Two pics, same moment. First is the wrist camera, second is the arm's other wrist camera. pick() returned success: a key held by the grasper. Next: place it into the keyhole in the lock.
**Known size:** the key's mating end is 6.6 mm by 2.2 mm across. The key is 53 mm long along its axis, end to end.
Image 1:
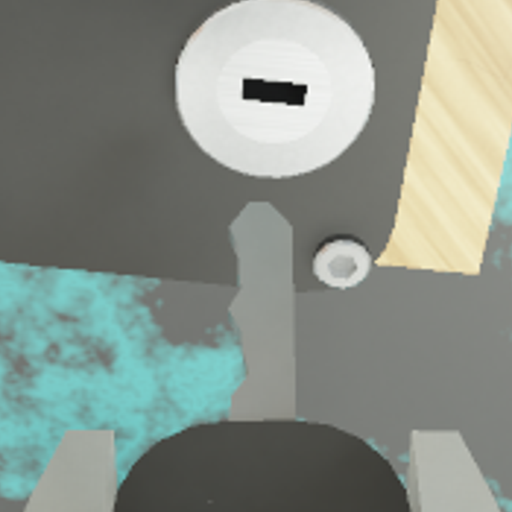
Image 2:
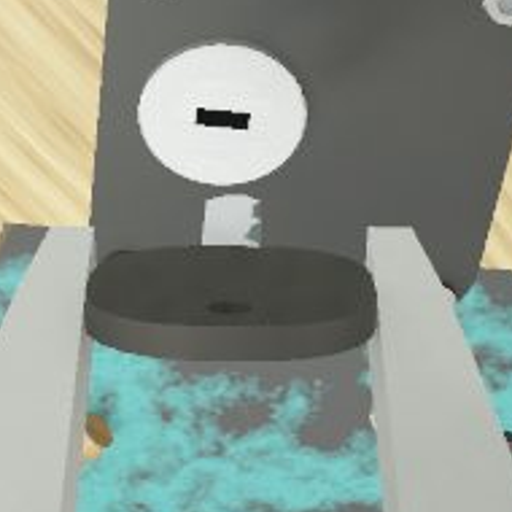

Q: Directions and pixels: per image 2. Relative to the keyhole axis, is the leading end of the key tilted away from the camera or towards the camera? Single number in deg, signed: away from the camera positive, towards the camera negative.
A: 24
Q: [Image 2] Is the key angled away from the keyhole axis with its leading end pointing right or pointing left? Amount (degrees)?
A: Right, 1°
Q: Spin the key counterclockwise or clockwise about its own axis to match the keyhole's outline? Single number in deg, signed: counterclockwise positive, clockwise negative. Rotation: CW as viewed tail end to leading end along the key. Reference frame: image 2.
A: -7
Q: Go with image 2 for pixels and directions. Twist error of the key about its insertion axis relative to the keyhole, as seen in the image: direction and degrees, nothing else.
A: counterclockwise 7°
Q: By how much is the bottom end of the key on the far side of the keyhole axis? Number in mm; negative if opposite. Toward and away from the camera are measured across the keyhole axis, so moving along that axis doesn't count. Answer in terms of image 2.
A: -2.2
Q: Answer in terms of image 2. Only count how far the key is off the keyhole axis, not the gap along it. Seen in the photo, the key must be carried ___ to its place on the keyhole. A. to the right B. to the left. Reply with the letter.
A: B
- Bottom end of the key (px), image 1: (258, 208)
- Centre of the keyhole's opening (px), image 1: (274, 91)
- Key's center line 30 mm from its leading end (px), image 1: (261, 472)
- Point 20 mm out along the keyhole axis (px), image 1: (274, 183)
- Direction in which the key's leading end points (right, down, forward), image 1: [-0.01, -0.88, 0.47]
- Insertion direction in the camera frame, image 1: [0.00, -0.62, 0.79]
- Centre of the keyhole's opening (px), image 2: (222, 118)
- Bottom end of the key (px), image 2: (235, 204)
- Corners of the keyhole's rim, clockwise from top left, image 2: (196, 107), (250, 112), (248, 130), (194, 124)
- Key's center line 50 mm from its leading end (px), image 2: (229, 333)
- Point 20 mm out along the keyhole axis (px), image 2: (221, 211)
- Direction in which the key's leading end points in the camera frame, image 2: [0.02, -0.25, 0.97]
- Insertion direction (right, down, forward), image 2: [0.00, -0.62, 0.78]
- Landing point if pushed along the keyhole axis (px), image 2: (235, 105)
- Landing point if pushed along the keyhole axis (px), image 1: (259, 109)
